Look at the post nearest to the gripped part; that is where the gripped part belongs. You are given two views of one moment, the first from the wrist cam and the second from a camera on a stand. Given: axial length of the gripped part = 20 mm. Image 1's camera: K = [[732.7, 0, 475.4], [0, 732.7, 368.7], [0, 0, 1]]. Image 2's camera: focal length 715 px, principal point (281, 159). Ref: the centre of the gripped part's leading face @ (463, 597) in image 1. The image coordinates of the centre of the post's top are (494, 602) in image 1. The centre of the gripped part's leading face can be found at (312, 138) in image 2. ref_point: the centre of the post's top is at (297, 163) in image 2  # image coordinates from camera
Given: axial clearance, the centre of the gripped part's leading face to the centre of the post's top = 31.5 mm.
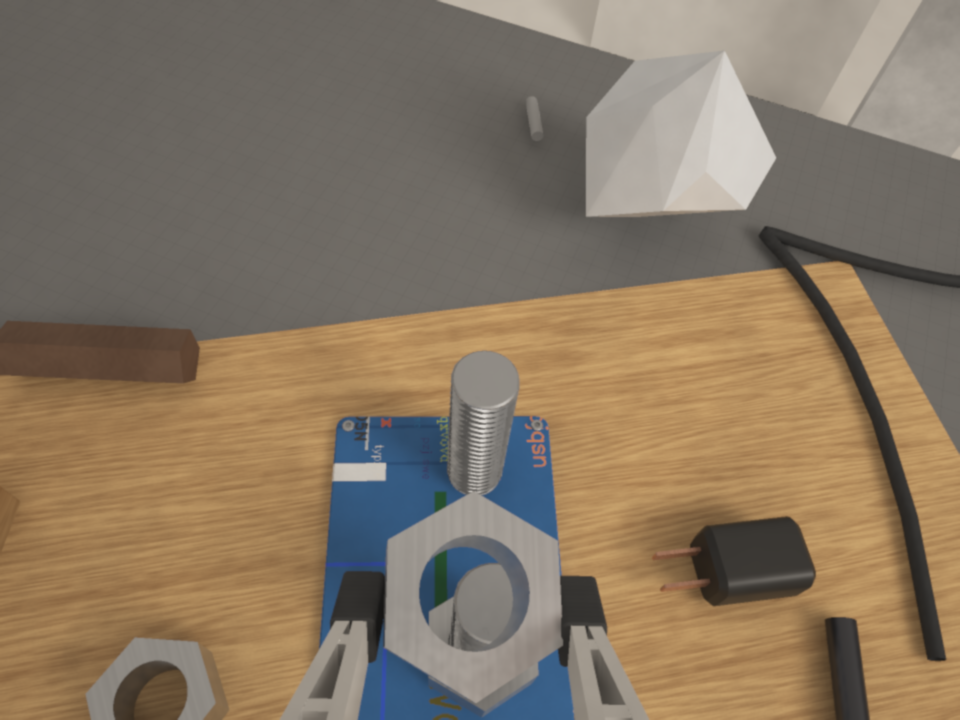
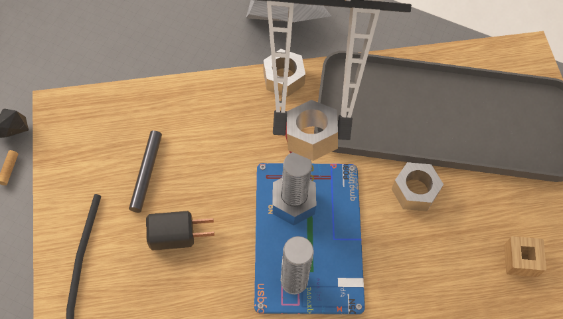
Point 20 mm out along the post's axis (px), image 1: (500, 583)
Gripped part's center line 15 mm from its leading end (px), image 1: (471, 593)
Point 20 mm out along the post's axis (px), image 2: (298, 152)
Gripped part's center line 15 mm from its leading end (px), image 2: (312, 126)
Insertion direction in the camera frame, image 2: [-0.03, 0.45, 0.89]
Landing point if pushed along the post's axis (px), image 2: (310, 156)
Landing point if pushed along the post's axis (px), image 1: (459, 625)
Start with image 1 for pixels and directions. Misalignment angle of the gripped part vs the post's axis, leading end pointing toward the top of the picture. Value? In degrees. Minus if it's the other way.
10
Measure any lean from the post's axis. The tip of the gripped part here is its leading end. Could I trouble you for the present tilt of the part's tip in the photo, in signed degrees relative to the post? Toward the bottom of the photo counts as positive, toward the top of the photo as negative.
-10°
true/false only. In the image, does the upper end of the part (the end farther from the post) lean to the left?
false
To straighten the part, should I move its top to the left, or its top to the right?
Top to the left
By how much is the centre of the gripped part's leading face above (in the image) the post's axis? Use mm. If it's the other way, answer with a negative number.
-6.7
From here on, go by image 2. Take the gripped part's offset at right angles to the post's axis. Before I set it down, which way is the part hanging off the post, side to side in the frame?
Right
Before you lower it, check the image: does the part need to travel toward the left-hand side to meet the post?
Yes
